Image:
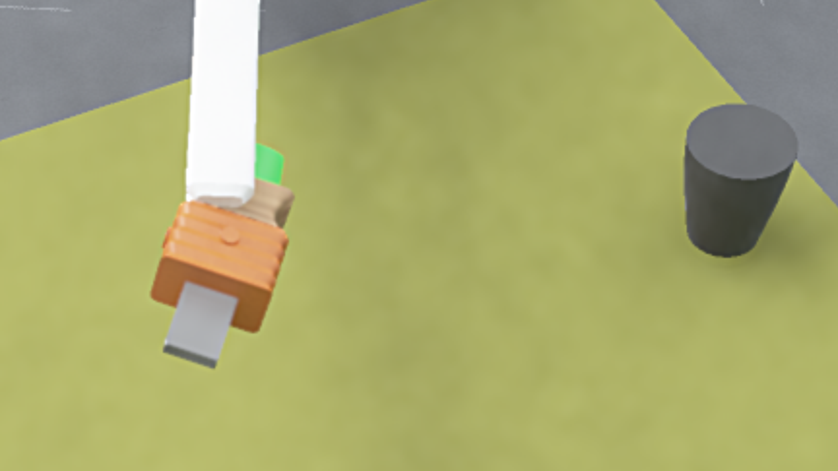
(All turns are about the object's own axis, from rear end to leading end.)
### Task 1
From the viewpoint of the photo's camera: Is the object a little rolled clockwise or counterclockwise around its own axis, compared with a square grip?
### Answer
Clockwise
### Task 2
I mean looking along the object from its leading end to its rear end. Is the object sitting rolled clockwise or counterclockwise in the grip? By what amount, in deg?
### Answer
Clockwise, 10°
